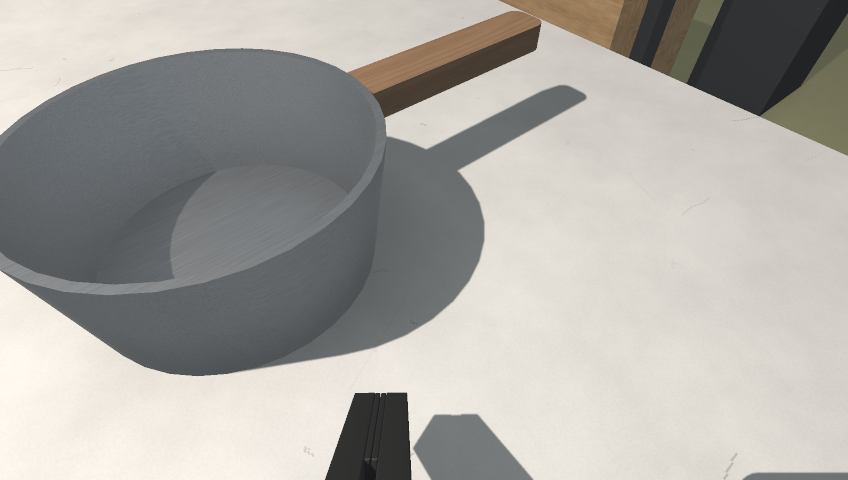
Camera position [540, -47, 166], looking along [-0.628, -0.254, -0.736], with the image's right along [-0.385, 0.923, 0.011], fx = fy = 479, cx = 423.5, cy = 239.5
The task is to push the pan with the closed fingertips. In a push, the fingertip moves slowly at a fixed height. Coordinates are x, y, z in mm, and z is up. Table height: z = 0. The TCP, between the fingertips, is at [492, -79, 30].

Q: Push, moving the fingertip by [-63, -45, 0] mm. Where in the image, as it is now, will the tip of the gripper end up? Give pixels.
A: [349, 228]

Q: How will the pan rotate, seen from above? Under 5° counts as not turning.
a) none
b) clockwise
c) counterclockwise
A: c
